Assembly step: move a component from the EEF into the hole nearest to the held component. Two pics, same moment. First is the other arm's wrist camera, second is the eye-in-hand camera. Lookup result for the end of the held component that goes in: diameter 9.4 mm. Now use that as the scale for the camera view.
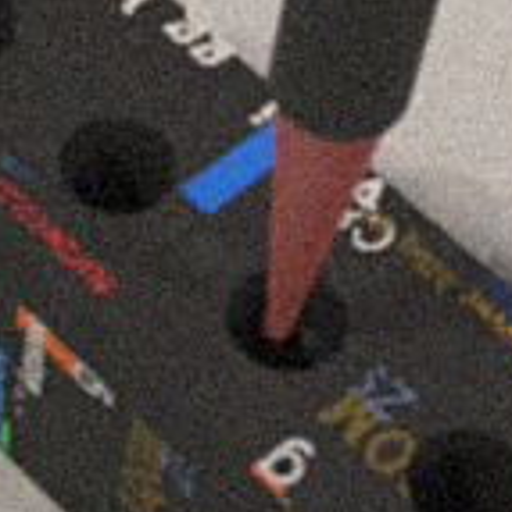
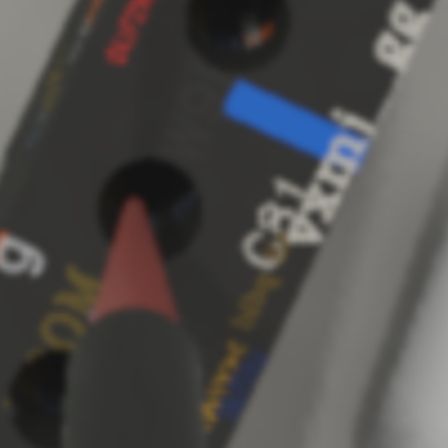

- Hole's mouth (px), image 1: [287, 318]
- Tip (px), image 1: [277, 330]
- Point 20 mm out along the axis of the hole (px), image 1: [319, 191]
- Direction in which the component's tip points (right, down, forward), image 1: [-0.06, 0.56, 0.82]
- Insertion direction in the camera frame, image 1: [-0.06, 0.56, 0.82]
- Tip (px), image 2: [134, 207]
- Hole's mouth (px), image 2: [149, 210]
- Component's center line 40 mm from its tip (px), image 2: [134, 393]
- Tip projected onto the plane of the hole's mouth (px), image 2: [134, 207]
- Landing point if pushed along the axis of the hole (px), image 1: [277, 330]

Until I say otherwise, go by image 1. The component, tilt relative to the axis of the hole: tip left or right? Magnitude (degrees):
0°

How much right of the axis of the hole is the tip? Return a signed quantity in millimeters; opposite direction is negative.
-0.6

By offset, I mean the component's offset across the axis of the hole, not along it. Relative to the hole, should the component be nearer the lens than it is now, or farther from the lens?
Farther

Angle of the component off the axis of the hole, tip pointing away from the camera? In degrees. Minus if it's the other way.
0
